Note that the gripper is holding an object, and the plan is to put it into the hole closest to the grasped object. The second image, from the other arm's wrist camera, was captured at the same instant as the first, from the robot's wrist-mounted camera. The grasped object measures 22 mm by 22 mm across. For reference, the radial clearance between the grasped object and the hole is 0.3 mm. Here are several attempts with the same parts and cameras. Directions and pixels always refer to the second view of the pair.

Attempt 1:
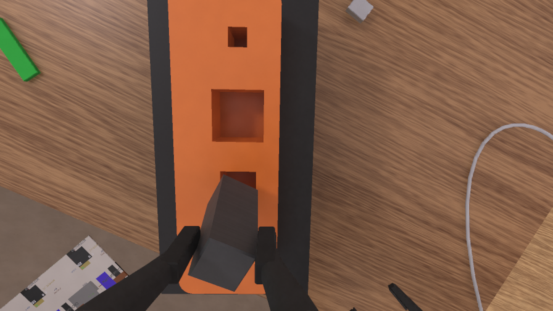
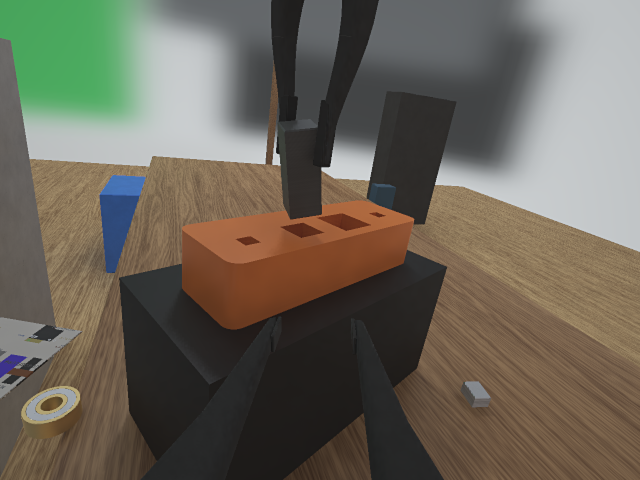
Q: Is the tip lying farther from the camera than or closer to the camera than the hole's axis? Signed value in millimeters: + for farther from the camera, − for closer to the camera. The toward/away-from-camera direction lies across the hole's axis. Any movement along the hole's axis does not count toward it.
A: 0.7

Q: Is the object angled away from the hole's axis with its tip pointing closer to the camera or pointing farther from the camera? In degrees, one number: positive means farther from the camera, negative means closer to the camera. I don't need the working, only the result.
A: 12

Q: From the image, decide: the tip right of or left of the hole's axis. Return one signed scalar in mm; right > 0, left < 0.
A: -1.8

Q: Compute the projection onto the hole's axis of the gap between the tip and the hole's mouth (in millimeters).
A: 13.9 mm

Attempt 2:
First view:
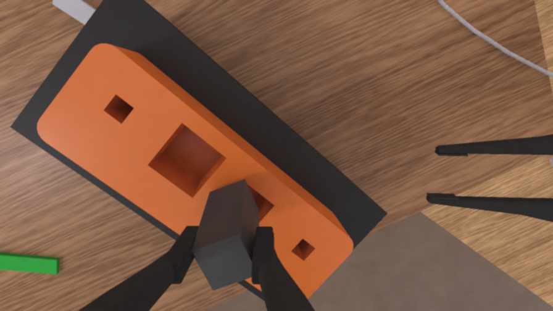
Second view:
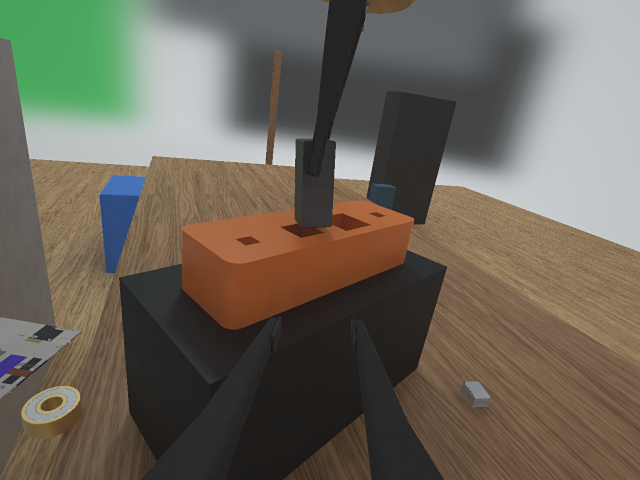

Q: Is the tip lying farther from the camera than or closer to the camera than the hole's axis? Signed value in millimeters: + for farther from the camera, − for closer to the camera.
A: 7.6

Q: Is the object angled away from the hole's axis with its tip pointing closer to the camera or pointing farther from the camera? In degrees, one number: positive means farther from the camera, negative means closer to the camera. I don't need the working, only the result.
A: -2

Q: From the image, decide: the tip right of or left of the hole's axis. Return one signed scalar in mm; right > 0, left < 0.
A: 6.8

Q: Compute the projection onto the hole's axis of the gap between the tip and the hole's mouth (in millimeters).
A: 3.0 mm

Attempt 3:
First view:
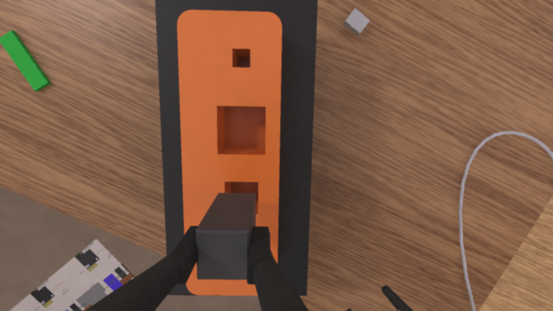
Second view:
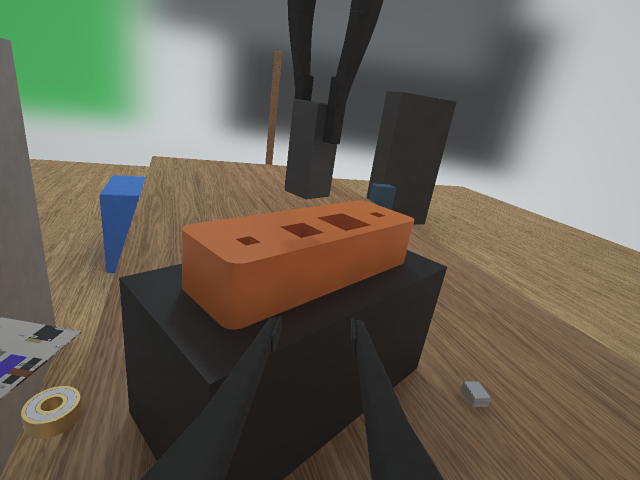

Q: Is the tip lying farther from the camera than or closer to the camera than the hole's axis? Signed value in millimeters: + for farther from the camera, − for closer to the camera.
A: 0.0

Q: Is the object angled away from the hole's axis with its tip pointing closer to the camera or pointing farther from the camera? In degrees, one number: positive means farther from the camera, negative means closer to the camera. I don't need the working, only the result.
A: 0

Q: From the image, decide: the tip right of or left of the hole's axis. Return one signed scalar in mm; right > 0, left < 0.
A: 0.0

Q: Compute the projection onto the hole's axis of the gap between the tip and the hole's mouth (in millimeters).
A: 26.1 mm

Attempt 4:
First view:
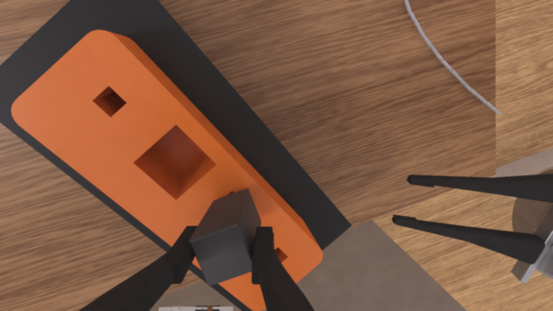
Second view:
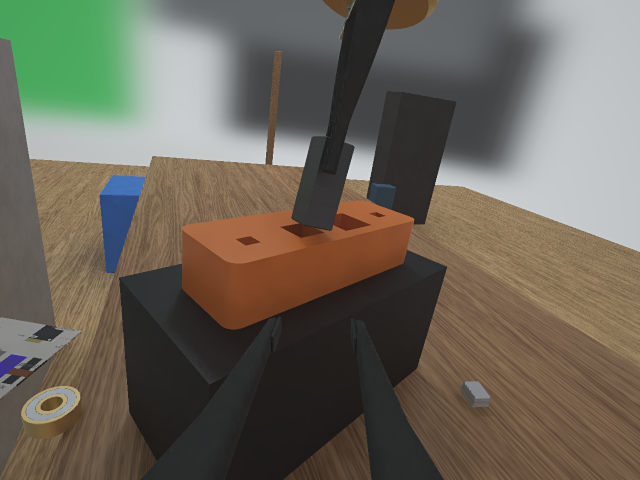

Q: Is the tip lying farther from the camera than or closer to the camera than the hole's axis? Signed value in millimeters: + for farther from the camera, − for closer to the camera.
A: -3.3

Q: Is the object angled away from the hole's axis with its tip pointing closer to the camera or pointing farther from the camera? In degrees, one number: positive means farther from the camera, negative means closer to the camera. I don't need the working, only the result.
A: -12

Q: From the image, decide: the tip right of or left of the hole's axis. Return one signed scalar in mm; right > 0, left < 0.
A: 5.6

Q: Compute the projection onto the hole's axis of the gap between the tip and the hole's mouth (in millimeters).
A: 5.5 mm

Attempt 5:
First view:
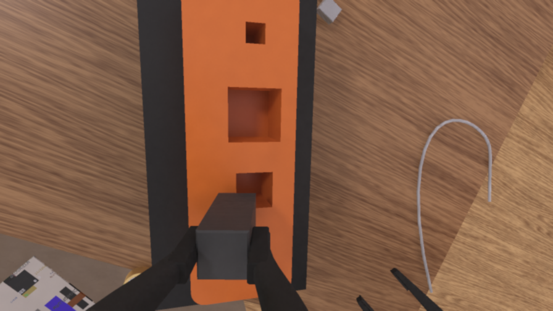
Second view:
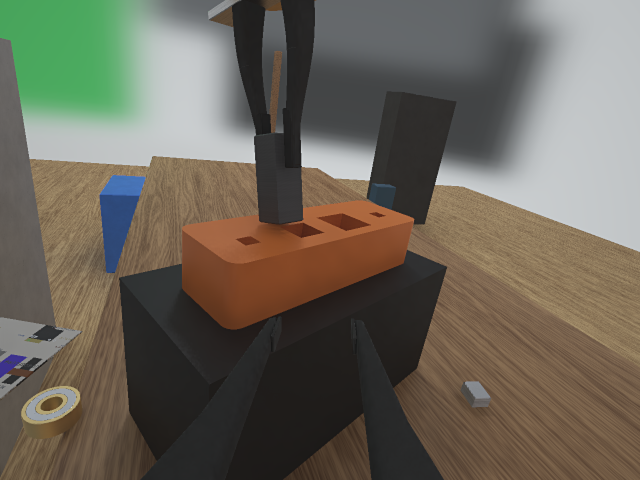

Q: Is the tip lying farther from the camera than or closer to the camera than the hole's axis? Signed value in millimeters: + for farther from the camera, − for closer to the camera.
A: 0.9

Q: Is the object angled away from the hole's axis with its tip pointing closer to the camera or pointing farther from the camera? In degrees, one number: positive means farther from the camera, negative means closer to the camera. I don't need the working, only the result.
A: -11

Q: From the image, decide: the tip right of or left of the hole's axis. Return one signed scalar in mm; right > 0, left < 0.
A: -15.3

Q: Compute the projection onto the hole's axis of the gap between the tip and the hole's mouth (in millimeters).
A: 3.9 mm

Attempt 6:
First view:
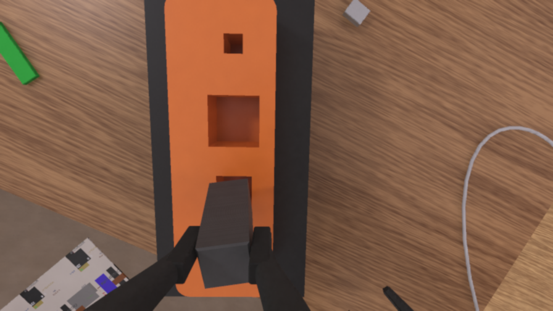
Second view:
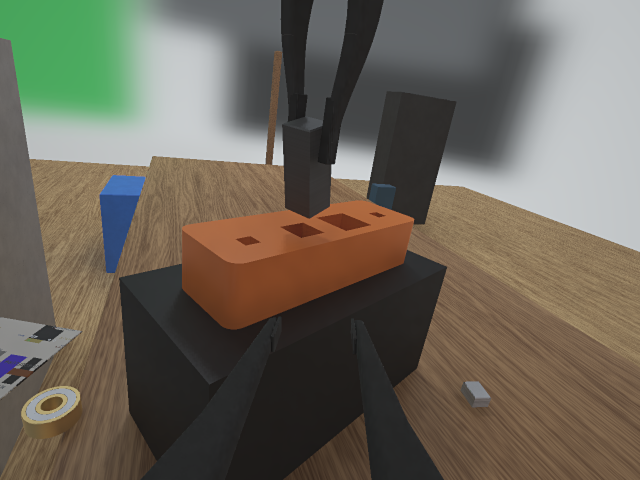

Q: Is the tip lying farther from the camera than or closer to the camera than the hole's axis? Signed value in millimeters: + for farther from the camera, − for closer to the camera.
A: 1.6

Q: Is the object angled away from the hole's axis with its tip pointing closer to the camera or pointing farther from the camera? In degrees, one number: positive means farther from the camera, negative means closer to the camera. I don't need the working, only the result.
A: 13

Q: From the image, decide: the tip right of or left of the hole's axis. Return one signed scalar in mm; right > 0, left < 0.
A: 1.9

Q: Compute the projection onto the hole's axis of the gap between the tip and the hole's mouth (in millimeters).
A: 15.7 mm
